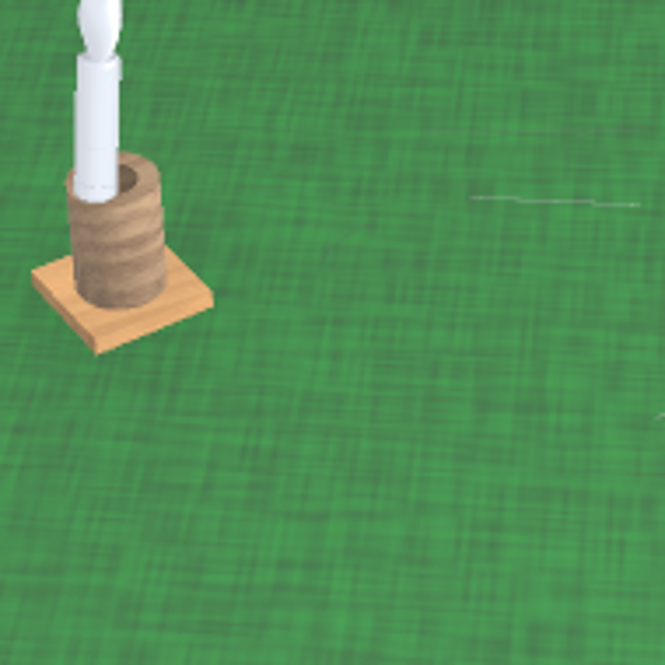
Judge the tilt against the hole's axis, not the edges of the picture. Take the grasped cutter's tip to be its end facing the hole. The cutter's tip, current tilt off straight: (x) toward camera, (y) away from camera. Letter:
x
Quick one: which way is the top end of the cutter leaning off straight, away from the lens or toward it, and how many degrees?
Away from the lens, 10°
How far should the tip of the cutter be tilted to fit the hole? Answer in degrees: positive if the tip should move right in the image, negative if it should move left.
+6°
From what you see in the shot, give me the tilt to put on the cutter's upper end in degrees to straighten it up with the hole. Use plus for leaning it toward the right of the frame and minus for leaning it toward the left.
-6°
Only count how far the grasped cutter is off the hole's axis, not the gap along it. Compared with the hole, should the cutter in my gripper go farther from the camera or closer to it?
It should go farther from the camera.
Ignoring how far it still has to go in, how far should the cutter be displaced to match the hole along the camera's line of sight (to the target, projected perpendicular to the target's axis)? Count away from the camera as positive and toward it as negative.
+6.7 mm
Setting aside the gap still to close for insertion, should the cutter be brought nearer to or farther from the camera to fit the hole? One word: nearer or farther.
farther
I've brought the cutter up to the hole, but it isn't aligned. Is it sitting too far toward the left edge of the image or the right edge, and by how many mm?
The left edge, 4.1 mm
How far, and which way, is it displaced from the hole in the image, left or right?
4.1 mm left
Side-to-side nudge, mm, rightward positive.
4.1 mm
